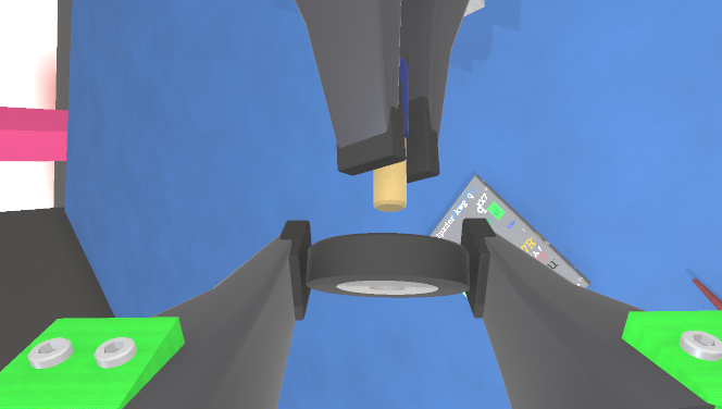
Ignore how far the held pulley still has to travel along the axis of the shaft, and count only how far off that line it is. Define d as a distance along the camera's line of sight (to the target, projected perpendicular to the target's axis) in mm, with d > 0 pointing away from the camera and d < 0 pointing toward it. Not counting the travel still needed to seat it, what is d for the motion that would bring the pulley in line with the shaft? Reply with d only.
-3.4
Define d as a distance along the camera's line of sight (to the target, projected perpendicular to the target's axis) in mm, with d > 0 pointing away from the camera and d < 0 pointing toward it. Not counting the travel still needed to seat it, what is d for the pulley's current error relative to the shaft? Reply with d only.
3.4
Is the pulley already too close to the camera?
No
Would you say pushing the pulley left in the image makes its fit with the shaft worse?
Yes
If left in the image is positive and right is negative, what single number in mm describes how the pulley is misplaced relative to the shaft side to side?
+0.6 mm
